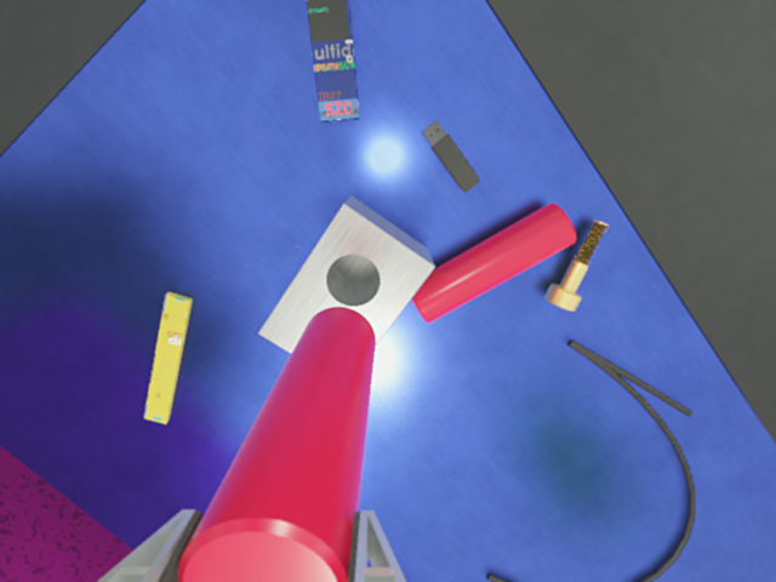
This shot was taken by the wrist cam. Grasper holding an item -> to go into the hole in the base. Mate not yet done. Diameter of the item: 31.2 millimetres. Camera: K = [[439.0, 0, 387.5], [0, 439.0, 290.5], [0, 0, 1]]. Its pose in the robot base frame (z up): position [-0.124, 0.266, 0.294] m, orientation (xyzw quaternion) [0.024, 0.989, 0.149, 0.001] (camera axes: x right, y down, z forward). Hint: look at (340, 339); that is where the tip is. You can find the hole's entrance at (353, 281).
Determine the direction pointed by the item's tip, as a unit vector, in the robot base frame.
[-0.03, 0.00, -1.00]
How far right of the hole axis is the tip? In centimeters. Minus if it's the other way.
0.08
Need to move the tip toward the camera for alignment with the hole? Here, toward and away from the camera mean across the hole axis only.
Yes
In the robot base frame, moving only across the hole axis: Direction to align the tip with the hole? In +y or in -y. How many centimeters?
0.31 cm -y
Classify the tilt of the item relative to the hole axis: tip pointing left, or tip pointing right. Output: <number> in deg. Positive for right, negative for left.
1.5
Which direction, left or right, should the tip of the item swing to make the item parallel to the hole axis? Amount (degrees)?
1.5 deg left
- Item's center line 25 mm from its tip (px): (331, 366)
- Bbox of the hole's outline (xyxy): [326, 254, 380, 306]
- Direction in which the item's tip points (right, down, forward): [0.02, -0.29, 0.96]
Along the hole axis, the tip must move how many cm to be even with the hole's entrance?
Can't tell exactly at this size: probably 6.10 to 8.80 cm. A closer look would help.
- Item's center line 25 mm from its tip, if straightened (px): (333, 366)
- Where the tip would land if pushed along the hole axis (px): (353, 286)
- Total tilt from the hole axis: 1.5 deg
